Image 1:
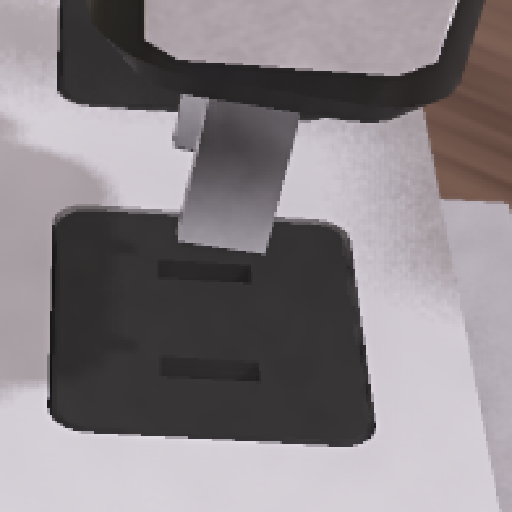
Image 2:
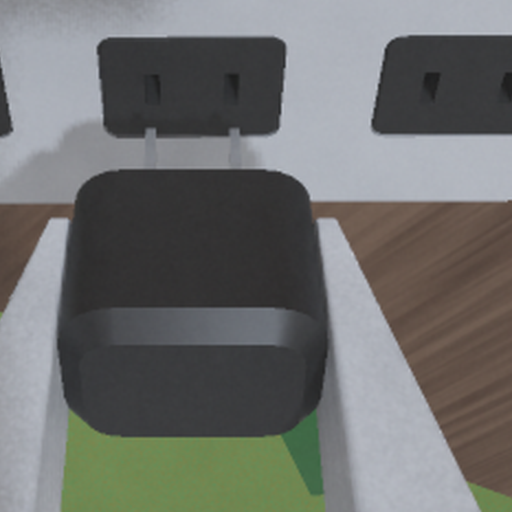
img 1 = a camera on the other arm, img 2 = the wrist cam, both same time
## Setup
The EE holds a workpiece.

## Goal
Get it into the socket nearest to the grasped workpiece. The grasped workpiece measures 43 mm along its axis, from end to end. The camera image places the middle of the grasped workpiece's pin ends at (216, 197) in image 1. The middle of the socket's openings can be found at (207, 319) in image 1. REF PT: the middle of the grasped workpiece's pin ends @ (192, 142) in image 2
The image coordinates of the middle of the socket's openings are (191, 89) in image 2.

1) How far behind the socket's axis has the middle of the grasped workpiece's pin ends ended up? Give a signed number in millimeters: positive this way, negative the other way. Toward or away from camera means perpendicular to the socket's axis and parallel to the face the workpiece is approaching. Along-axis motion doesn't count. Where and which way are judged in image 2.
0.3
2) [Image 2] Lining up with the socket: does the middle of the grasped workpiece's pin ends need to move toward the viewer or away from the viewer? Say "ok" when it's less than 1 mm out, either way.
ok
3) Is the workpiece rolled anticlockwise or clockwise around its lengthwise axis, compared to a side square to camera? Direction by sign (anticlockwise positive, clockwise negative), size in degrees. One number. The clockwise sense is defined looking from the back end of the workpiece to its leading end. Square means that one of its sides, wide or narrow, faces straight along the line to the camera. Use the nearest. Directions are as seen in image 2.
0.0
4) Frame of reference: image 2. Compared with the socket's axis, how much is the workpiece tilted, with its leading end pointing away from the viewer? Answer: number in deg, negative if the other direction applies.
5.9
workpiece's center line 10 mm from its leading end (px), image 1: (245, 76)
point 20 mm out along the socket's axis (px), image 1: (234, 84)
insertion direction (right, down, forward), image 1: [-0.10, 0.74, 0.66]
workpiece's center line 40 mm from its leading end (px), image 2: (192, 371)
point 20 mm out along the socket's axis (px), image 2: (192, 189)
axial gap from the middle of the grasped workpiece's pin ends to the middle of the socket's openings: 10.7 mm
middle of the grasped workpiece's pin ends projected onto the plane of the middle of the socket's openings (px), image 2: (192, 91)
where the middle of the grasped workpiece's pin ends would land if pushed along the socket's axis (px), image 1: (202, 319)
